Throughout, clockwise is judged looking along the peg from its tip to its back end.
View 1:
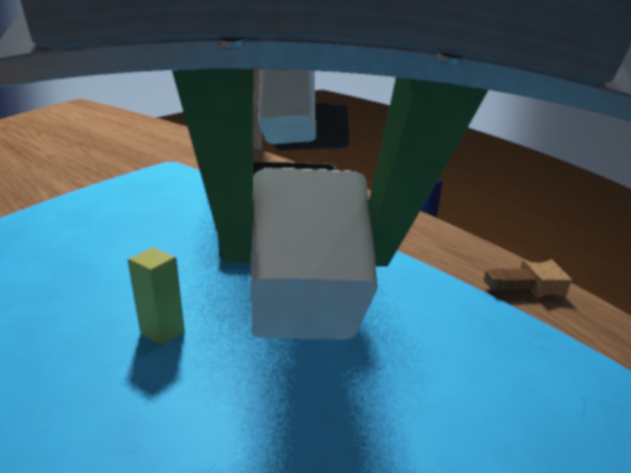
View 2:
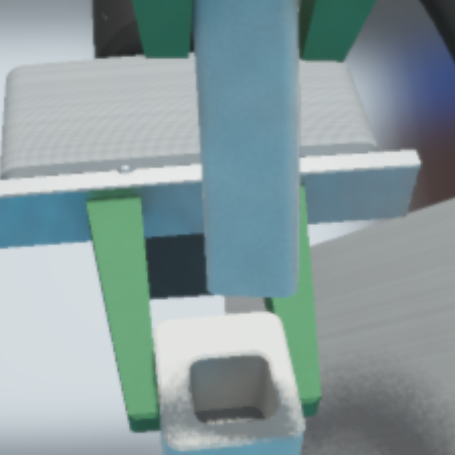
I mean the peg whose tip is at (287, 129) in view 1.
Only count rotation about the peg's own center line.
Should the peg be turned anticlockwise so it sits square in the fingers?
No
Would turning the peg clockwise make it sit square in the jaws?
Yes
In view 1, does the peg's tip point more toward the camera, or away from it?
Toward
